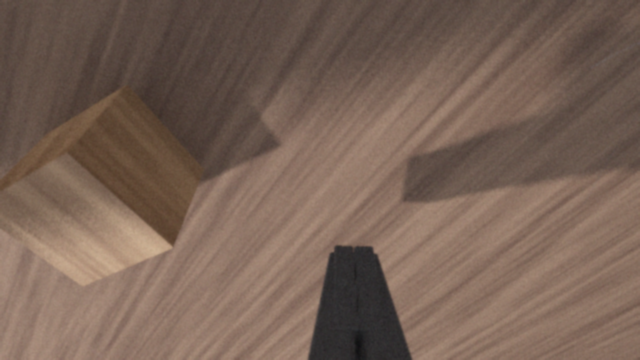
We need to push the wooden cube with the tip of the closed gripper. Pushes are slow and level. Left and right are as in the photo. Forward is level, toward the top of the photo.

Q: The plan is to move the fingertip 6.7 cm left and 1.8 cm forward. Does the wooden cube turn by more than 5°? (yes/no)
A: no

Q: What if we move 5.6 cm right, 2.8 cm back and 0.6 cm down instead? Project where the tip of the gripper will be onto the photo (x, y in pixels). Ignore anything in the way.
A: (513, 310)

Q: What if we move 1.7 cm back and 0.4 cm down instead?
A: (348, 290)

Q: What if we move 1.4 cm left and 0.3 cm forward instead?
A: (303, 260)

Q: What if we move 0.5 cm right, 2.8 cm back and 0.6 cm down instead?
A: (360, 307)

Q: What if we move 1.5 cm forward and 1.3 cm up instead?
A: (356, 268)

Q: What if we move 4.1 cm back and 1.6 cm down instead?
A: (344, 304)

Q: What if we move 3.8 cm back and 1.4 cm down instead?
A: (345, 306)
